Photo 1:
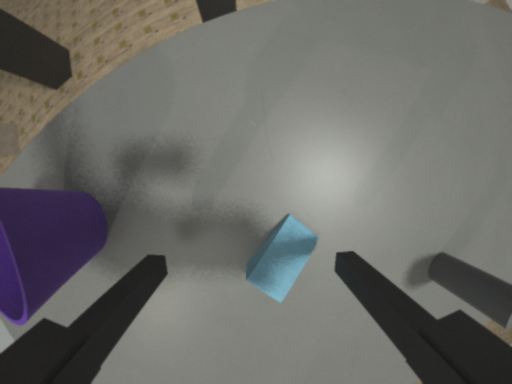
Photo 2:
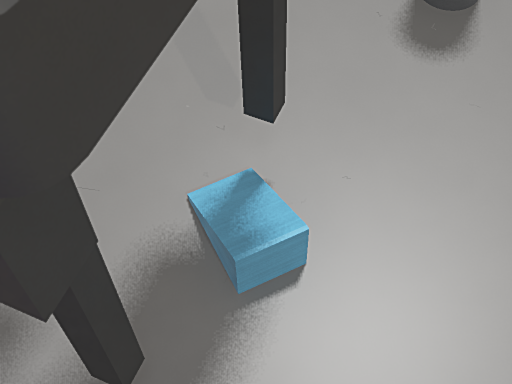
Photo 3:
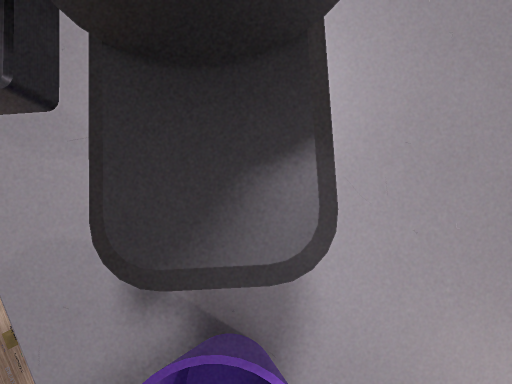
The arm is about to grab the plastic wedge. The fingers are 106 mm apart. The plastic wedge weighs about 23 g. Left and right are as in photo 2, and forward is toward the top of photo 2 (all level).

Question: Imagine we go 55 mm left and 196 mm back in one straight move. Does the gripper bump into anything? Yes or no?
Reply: Yes
